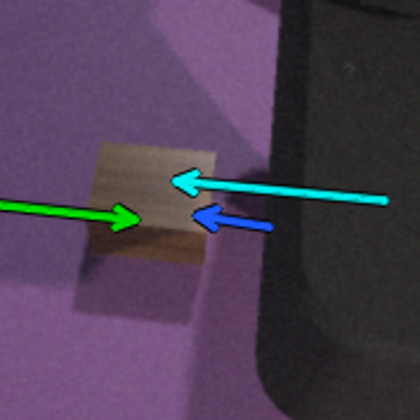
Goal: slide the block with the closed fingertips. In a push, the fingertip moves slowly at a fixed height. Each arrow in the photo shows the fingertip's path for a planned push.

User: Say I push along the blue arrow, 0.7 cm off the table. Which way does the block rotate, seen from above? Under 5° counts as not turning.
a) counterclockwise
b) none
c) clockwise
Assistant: b
